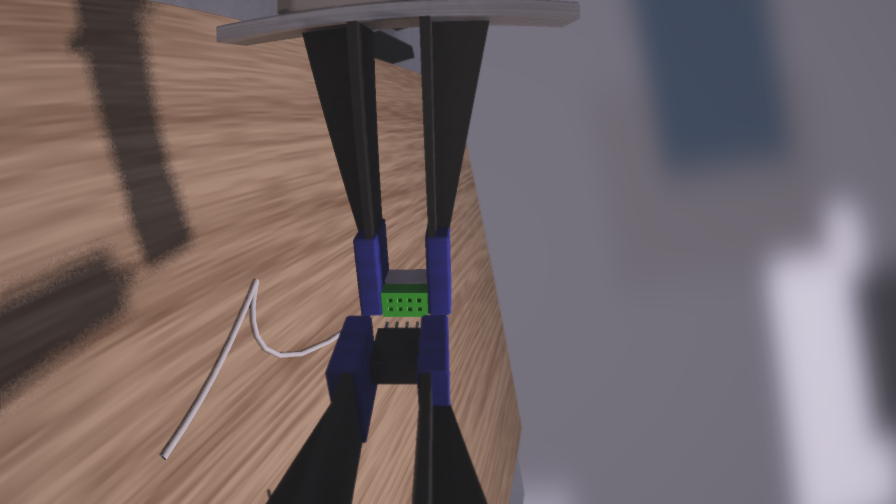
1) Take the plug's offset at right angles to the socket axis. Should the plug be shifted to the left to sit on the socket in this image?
Yes

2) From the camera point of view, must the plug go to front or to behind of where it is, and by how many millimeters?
To front, 3 mm
